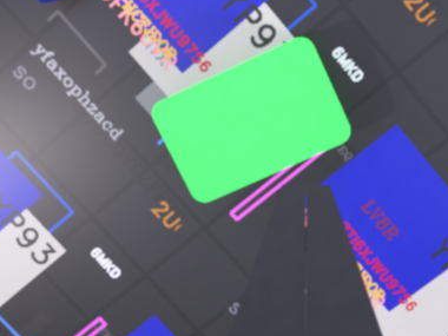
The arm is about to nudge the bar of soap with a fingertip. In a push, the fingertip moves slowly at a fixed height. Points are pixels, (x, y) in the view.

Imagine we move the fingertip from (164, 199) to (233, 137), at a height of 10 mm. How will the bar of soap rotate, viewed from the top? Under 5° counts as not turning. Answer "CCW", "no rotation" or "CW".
no rotation
